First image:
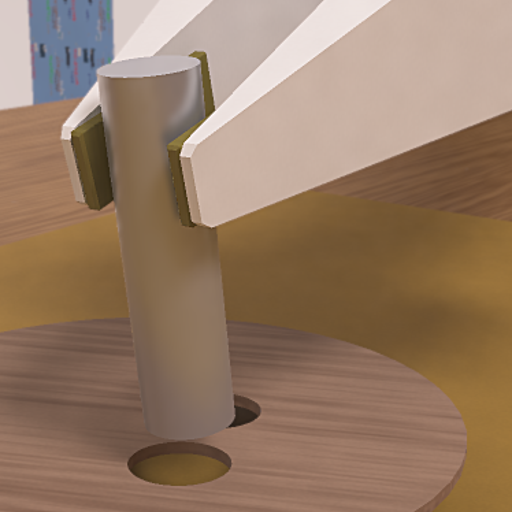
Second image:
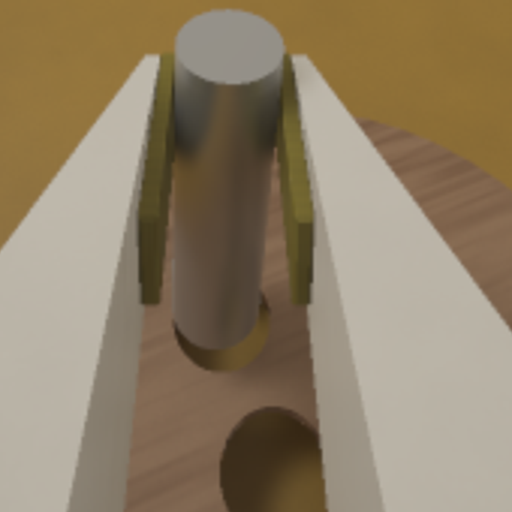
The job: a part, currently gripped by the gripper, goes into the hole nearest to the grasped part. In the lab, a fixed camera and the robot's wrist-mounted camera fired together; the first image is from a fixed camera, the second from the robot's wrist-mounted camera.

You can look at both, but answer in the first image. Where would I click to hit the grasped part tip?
(189,418)
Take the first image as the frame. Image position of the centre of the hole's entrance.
(179,462)
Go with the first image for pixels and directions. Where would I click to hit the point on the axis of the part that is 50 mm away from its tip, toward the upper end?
(155,125)
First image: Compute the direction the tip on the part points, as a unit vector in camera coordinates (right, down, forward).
[0.08, 0.89, 0.45]
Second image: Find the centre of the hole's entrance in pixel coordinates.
(221,317)
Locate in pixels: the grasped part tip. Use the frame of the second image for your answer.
(215,303)
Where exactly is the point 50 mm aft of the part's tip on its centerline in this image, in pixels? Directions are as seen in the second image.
(227,90)
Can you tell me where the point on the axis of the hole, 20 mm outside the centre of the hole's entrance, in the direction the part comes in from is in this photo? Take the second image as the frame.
(221,258)
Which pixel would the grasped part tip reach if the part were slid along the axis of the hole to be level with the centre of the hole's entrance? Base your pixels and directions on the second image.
(215,326)
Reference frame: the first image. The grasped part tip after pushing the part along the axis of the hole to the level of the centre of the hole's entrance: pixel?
(189,461)
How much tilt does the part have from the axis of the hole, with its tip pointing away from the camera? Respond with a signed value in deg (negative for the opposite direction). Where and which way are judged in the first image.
+4
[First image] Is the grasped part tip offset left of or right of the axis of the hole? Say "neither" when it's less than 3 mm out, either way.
neither
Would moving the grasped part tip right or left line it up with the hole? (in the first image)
Left
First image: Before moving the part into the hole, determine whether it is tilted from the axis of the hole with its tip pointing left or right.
Right
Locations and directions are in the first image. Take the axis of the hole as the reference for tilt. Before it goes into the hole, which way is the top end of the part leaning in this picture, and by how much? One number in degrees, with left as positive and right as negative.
6°
